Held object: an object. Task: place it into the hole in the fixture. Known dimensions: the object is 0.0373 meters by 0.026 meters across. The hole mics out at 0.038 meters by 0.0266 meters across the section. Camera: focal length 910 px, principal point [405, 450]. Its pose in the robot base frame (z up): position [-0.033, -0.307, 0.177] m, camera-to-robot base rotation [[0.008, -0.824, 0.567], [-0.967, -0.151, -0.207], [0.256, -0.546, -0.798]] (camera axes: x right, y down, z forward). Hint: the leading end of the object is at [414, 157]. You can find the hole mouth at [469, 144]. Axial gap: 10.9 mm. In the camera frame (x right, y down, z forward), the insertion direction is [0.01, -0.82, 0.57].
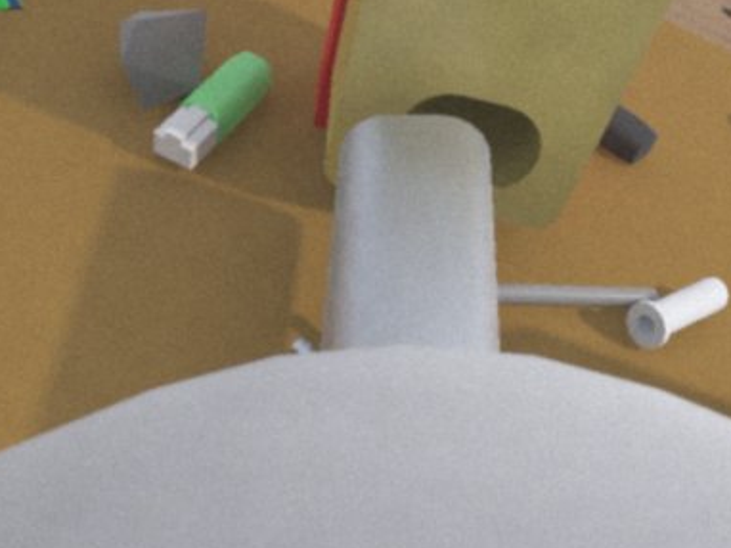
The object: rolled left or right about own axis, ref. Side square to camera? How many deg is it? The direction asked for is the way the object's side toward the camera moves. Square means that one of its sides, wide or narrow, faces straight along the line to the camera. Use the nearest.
Left, 1°
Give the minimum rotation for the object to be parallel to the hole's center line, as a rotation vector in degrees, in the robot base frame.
[0, 0, 1]
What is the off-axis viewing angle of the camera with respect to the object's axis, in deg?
37°
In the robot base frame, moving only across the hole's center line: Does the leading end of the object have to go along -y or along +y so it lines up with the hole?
-y
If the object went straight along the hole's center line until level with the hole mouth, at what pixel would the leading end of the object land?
[414, 130]
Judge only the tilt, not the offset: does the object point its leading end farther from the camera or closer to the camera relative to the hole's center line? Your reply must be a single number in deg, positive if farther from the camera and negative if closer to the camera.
0
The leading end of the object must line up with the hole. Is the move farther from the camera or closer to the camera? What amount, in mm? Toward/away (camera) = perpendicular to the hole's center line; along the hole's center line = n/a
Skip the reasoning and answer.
Farther, 5.1 mm
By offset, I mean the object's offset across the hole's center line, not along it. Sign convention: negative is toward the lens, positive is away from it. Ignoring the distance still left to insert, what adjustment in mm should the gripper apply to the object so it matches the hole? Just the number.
5.1
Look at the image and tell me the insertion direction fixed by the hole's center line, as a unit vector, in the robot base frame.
[1.00, 0.00, 0.00]
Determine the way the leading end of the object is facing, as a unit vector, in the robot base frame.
[1.00, -0.01, 0.00]
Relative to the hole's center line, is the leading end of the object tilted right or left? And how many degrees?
Right, 1°
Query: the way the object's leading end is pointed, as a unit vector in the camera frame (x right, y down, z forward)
[0.02, -0.82, 0.57]
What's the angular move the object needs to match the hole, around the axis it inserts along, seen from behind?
15 degrees clockwise
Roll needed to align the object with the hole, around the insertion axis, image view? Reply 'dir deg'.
cw 15
